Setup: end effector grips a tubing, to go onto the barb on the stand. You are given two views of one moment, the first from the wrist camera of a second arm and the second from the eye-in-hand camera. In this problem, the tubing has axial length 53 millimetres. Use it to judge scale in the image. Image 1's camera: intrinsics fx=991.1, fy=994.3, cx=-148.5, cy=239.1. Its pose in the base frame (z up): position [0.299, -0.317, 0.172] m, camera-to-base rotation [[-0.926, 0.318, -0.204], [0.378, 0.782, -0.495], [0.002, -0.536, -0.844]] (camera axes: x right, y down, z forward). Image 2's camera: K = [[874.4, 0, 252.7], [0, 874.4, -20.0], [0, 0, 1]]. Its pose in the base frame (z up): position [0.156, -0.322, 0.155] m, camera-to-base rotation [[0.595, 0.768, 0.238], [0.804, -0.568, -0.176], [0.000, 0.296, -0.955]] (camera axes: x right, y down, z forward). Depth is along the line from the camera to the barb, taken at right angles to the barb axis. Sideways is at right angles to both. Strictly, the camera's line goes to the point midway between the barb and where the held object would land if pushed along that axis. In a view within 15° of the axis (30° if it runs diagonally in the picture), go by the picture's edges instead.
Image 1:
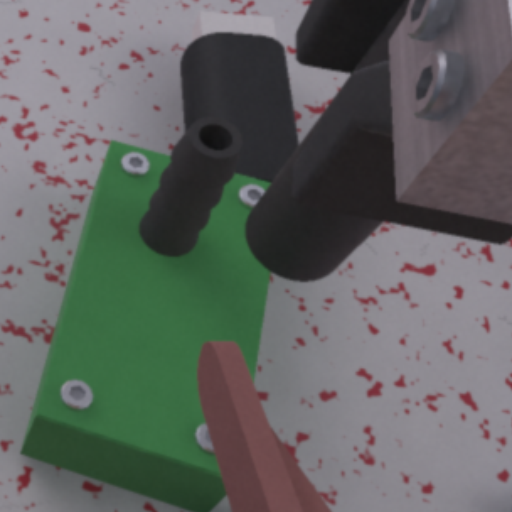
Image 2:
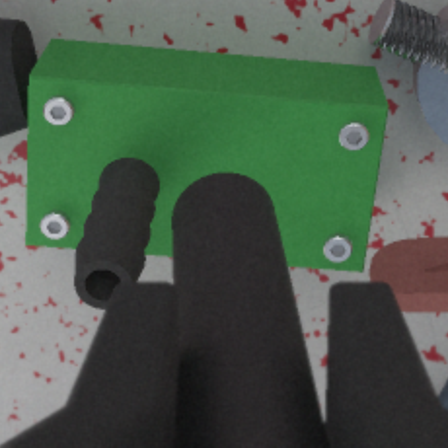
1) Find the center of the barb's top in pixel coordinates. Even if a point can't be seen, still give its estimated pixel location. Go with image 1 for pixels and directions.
[215, 137]

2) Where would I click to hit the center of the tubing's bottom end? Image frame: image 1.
[293, 238]

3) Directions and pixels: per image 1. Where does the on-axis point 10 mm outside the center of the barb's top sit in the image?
[236, 96]

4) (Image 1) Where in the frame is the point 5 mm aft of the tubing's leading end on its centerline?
[306, 222]

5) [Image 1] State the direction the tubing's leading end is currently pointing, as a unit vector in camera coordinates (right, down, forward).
[0.01, 0.45, 0.89]

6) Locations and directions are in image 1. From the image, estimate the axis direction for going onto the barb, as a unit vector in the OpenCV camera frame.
[0.00, 0.54, 0.84]

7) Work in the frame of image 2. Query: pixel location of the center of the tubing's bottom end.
[223, 217]

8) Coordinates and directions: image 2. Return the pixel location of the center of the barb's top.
[103, 285]

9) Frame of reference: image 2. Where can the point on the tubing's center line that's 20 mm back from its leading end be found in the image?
[234, 309]

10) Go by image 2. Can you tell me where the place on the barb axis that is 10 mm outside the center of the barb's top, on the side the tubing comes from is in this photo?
[91, 332]

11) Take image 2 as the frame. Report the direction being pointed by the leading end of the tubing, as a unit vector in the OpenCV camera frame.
[-0.10, -0.28, 0.95]

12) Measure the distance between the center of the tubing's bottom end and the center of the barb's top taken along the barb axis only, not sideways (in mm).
1.3

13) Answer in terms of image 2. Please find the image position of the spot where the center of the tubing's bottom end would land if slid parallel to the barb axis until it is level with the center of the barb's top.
[223, 212]

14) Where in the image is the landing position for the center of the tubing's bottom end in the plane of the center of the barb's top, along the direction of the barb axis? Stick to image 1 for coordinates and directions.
[290, 242]

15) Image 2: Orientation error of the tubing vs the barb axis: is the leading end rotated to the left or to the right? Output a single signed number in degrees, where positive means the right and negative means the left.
-6

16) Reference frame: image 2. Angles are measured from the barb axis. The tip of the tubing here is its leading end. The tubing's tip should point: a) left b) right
b

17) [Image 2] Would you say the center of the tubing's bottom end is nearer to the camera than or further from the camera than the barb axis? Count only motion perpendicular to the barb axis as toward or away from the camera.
Nearer

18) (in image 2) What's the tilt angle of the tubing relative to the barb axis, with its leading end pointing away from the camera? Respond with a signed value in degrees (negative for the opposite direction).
2

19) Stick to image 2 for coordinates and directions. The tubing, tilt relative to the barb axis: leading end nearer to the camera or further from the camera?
Further

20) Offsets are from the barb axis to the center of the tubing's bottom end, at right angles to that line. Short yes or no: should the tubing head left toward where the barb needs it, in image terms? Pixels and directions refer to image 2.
Yes

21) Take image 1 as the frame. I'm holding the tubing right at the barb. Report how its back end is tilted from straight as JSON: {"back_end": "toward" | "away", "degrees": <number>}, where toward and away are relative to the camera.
{"back_end": "toward", "degrees": 5}
